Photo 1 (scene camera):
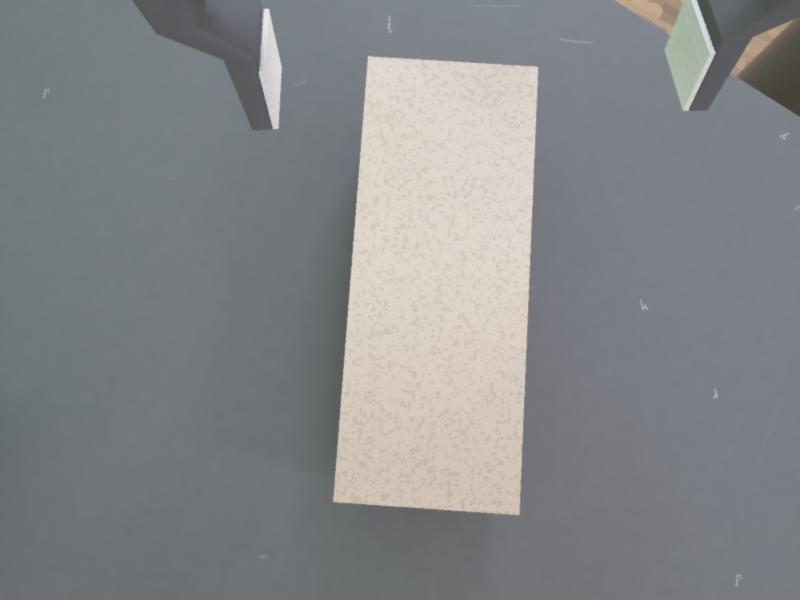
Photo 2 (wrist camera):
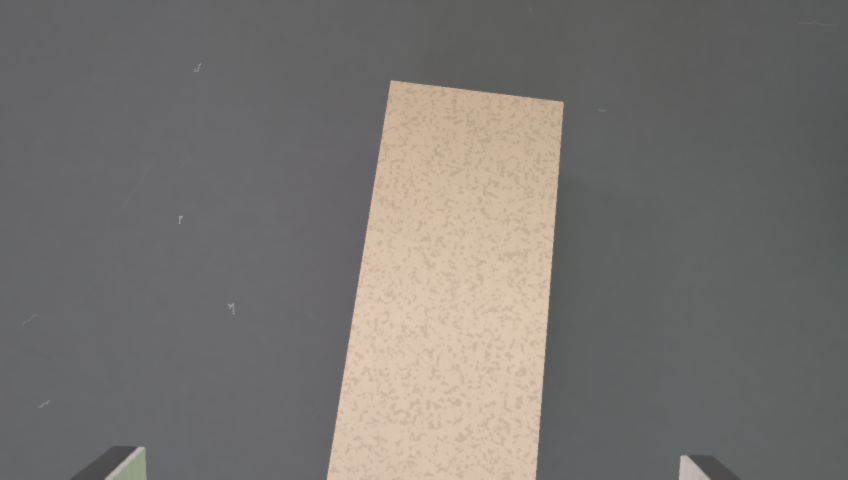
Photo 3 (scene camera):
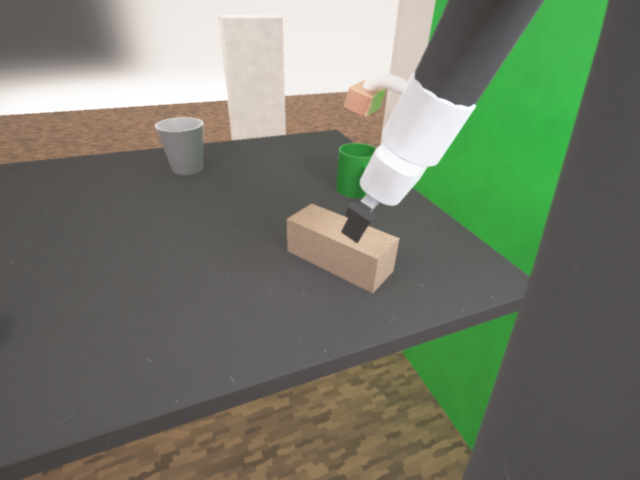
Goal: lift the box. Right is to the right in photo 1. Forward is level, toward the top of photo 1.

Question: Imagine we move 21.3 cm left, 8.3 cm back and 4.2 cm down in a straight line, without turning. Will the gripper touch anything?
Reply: No
